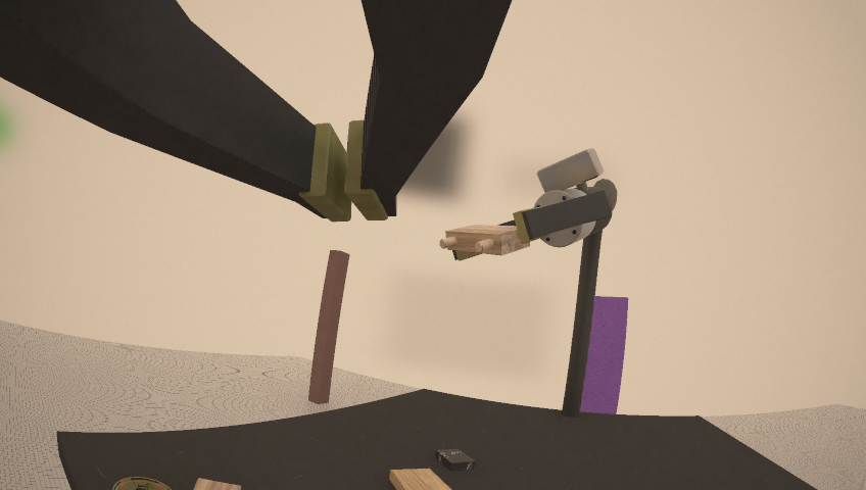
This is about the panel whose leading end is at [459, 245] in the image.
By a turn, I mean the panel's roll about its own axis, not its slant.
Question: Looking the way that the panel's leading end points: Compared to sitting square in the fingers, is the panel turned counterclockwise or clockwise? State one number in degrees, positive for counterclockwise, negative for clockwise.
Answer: 16
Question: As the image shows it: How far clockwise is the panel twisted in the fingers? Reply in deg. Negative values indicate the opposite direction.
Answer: 16
